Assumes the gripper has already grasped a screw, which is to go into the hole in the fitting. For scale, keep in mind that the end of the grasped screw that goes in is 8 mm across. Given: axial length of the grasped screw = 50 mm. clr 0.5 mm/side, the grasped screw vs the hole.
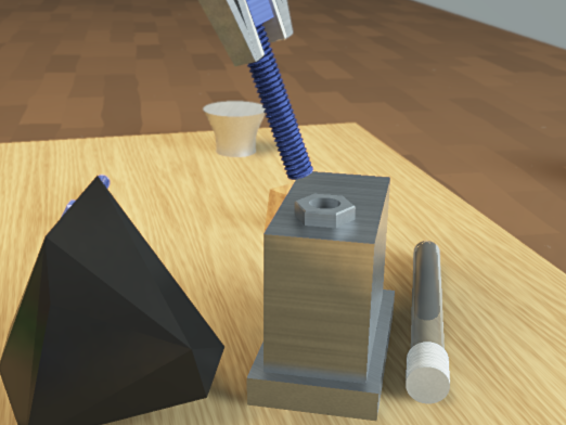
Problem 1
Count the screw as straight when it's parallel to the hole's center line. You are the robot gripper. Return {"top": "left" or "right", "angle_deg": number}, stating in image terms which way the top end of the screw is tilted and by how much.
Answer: {"top": "left", "angle_deg": 19}
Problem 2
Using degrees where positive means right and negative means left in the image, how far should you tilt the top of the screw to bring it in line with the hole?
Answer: 19°
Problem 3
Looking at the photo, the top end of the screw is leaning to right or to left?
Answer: left
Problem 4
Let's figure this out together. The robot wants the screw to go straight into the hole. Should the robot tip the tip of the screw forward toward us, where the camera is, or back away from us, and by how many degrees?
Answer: Forward toward us, 3 degrees.
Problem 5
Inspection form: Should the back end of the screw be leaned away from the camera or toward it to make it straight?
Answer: The back end should be leaned 3° away from the camera.
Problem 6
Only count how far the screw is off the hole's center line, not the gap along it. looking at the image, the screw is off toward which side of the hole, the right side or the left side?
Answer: the left side
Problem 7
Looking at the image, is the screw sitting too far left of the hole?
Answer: Yes
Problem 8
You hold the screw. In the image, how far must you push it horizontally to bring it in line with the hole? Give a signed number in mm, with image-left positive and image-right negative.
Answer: -7.1 mm
